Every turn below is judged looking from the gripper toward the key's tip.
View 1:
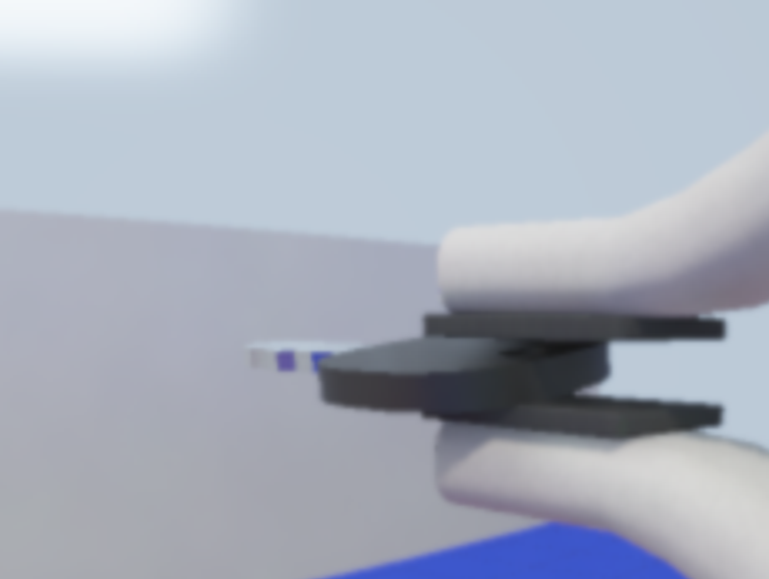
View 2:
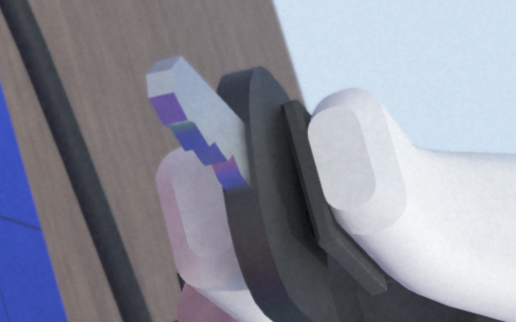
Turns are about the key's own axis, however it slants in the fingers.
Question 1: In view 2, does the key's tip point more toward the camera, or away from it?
toward
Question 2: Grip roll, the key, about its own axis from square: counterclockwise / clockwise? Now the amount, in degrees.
counterclockwise, 8°
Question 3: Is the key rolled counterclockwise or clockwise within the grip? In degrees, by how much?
counterclockwise, 8°
